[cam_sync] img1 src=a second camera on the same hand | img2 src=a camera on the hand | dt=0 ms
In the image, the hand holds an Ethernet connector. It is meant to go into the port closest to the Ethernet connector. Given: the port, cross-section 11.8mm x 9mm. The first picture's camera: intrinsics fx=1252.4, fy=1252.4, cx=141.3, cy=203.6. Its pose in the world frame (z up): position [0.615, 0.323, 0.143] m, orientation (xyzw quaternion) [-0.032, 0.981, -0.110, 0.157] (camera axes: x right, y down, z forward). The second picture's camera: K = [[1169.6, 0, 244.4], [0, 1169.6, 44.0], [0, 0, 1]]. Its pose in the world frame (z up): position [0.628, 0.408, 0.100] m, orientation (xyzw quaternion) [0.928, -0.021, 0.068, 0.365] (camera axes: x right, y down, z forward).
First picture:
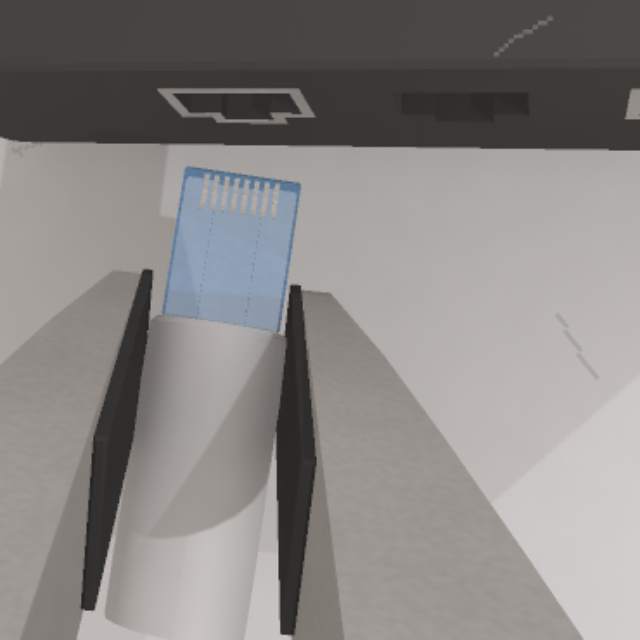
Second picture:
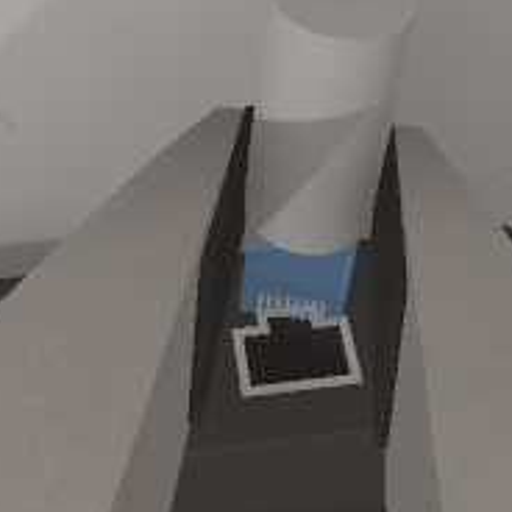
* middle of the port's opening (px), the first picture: (237, 103)
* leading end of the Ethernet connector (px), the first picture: (242, 179)
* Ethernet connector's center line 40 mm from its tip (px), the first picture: (181, 580)
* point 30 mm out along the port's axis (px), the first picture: (212, 405)
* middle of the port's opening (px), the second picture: (296, 355)
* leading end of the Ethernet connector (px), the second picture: (291, 296)
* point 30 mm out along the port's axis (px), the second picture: (308, 191)
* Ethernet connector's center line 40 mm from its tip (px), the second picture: (338, 29)
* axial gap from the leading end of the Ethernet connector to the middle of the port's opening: 7.0 mm
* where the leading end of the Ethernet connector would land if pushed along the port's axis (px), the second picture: (289, 330)
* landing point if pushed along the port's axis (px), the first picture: (247, 113)
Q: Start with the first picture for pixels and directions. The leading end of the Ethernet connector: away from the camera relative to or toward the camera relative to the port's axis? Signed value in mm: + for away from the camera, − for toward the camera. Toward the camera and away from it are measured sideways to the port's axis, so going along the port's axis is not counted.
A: 3.4
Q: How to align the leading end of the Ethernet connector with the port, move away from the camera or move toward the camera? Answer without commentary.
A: toward
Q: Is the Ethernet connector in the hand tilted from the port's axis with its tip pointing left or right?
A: right
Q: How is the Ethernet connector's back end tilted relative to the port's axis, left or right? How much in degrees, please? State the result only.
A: left, 4°
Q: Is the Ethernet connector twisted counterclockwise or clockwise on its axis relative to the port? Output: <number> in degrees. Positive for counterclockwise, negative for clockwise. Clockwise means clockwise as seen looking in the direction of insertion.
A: -15
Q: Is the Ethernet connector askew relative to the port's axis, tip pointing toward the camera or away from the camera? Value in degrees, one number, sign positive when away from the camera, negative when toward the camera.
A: -4
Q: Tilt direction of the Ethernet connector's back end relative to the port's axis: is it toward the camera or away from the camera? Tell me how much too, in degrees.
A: away, 4°
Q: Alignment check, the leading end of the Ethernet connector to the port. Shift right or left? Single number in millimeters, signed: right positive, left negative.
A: -1.1
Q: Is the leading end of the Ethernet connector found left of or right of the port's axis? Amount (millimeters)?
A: right, 1.1 mm
